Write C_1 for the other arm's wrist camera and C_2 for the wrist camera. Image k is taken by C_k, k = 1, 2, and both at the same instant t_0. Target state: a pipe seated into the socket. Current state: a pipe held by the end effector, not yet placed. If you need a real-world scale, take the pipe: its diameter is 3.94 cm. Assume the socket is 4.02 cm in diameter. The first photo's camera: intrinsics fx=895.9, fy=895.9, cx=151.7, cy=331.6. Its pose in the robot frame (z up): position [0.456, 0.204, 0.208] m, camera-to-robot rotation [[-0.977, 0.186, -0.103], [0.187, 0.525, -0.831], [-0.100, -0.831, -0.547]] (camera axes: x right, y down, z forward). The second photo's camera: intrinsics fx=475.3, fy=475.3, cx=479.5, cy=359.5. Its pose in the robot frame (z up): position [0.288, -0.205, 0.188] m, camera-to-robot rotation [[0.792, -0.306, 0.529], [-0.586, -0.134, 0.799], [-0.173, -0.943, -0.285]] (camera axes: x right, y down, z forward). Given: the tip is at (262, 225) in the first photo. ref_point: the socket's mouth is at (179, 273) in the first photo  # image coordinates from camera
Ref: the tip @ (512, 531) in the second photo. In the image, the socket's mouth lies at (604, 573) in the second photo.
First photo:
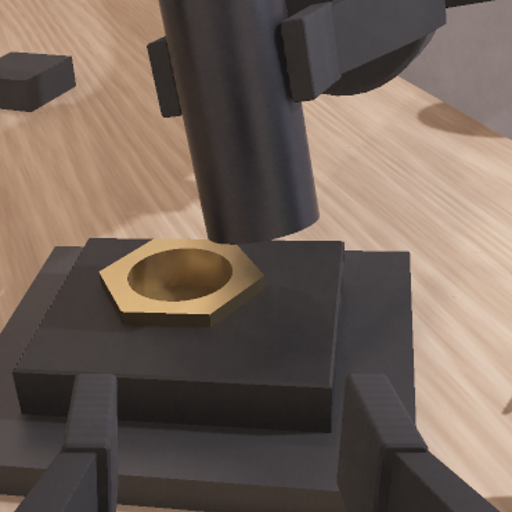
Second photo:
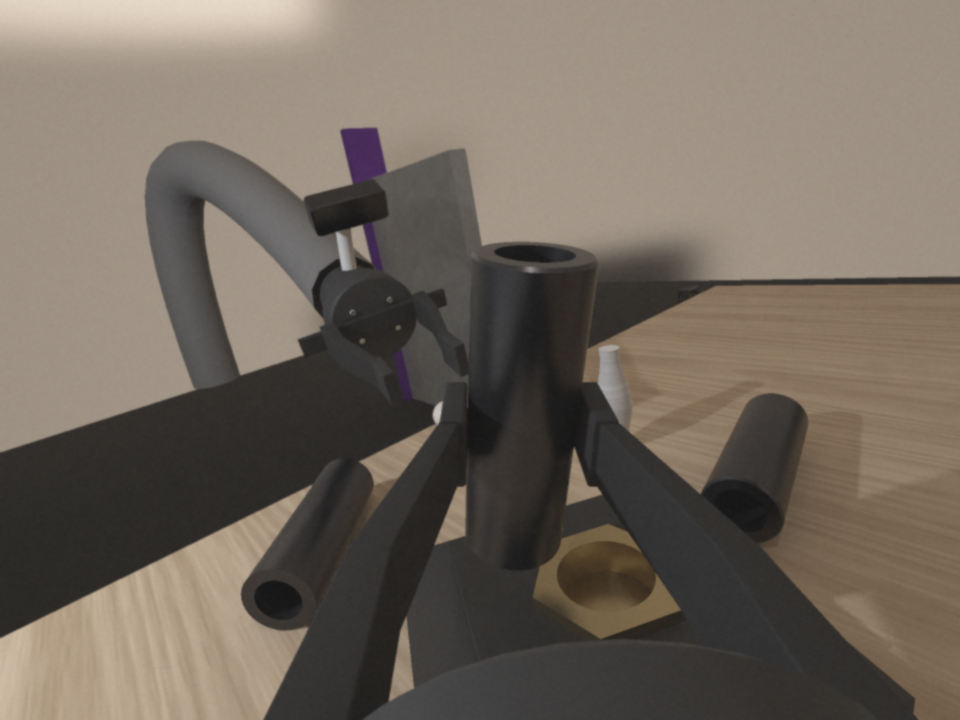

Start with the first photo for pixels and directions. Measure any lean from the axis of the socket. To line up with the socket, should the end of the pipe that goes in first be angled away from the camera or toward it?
away

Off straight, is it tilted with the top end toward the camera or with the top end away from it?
Top away

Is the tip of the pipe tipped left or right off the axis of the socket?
right

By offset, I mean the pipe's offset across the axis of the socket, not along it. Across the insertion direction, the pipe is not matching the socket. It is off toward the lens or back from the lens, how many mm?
Toward the lens, 15.6 mm.

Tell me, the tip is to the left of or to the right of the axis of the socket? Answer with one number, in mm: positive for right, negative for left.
31.2
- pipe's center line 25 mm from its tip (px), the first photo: (249, 154)
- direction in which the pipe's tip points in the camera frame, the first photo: [0.22, 0.91, 0.35]
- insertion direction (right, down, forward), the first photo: [0.10, 0.83, 0.55]
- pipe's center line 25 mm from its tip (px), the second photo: (516, 482)
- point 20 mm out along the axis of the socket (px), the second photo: (600, 532)
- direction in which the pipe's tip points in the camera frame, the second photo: [-0.03, 0.91, 0.42]
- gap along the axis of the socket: 25.7 mm
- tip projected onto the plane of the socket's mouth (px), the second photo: (522, 582)
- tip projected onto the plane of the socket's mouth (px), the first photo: (265, 288)

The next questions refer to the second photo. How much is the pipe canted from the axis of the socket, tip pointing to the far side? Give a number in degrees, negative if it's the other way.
7.4

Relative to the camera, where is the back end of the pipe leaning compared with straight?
Toward the camera
